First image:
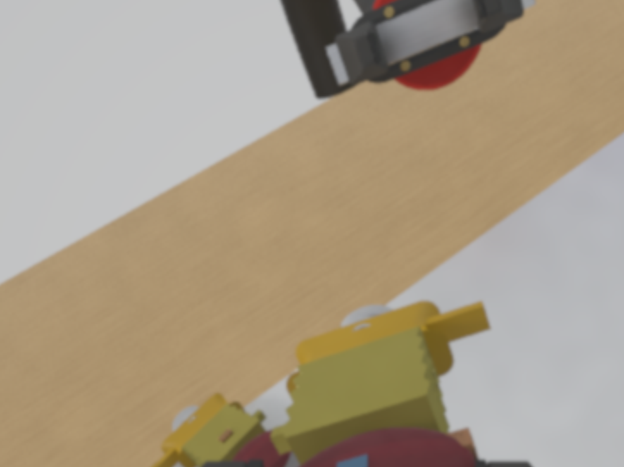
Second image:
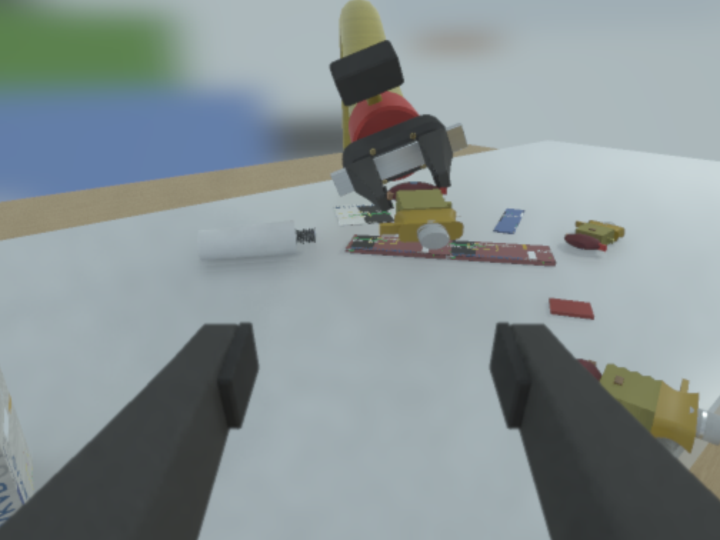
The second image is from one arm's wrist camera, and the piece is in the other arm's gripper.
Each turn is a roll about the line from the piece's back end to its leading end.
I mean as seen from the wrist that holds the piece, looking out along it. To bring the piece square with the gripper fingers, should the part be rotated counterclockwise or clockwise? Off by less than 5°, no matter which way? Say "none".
Clockwise
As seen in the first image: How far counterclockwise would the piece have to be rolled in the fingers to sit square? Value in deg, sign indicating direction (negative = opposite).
-20.5
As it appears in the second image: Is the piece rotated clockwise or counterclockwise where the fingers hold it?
Clockwise
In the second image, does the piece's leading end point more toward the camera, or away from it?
Toward
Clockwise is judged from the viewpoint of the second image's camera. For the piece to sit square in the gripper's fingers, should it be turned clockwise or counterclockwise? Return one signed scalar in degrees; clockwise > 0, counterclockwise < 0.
-20.5
